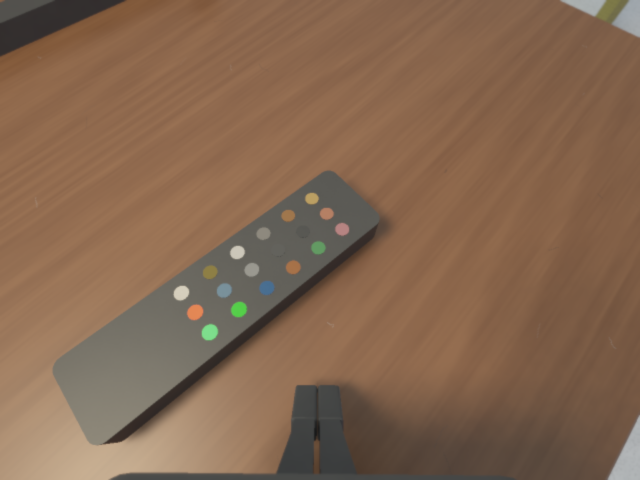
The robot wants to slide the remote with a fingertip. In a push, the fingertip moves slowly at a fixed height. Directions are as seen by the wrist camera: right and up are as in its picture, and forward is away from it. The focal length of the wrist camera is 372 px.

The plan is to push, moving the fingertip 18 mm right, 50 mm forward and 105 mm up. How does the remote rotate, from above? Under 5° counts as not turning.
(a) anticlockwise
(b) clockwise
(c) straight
a
